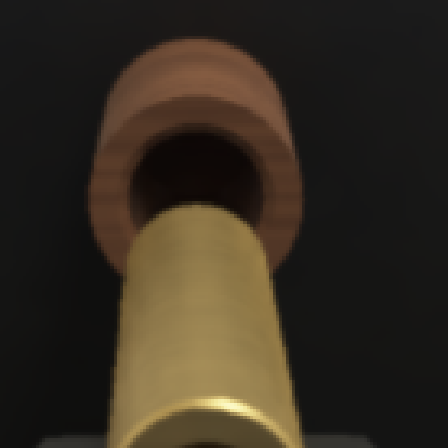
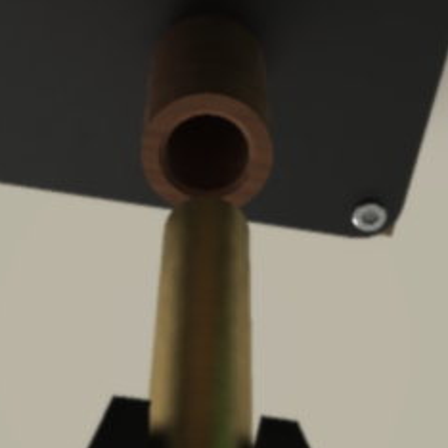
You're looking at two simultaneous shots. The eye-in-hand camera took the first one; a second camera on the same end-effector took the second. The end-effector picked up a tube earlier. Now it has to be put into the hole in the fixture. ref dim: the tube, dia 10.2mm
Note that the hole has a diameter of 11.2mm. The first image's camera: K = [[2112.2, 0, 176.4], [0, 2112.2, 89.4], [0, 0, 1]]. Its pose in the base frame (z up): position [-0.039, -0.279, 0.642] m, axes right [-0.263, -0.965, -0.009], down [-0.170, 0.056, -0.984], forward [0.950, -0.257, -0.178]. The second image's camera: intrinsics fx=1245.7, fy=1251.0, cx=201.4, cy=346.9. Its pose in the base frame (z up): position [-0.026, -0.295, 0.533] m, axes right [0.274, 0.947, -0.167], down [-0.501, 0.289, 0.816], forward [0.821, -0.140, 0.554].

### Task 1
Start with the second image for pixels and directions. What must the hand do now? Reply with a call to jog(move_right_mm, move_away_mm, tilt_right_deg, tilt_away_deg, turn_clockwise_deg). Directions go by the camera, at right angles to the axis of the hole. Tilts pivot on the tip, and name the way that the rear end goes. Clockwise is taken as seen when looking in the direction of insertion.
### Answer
jog(-0.1, 0.3, 1, -2, 0)

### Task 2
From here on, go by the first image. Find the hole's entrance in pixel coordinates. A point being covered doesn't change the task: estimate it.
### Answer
(195, 200)

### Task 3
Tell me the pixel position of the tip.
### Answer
(196, 274)

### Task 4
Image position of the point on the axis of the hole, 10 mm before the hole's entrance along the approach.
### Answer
(196, 230)

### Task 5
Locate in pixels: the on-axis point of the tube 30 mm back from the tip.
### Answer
(202, 395)

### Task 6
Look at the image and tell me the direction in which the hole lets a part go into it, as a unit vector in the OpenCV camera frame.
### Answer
[0.01, -0.18, 0.98]

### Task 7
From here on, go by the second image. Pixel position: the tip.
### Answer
(206, 234)

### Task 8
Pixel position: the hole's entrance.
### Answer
(207, 155)

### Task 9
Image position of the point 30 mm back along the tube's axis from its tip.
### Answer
(200, 392)

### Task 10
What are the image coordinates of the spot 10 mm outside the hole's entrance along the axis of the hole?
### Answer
(206, 190)

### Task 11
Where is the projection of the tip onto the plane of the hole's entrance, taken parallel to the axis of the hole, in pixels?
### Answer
(207, 153)

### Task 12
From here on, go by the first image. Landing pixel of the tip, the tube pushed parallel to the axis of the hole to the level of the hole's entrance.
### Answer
(195, 204)
